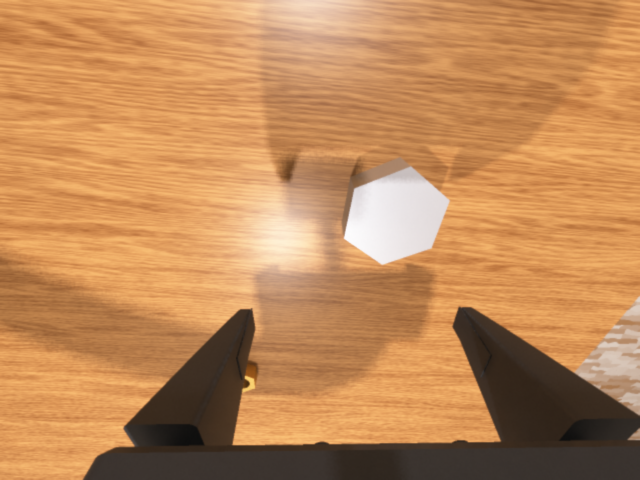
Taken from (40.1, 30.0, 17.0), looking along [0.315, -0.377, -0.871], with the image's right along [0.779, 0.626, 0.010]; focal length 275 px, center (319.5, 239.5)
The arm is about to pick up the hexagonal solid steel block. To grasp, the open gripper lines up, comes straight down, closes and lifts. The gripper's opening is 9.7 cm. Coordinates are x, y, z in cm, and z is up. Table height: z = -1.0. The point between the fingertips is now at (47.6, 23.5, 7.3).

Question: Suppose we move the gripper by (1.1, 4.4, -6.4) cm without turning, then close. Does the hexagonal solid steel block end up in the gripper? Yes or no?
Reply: Yes

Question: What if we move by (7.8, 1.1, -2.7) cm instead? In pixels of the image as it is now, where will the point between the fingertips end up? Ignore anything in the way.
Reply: (452, 331)

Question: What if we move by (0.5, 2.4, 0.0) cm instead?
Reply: (398, 292)

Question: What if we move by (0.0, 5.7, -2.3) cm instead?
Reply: (430, 212)

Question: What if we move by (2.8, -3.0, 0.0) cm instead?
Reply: (356, 371)

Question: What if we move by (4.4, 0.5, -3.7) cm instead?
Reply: (404, 301)

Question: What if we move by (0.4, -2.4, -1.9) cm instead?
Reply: (327, 320)

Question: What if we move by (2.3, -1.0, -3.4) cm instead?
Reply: (365, 303)

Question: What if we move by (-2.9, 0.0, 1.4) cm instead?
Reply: (306, 311)
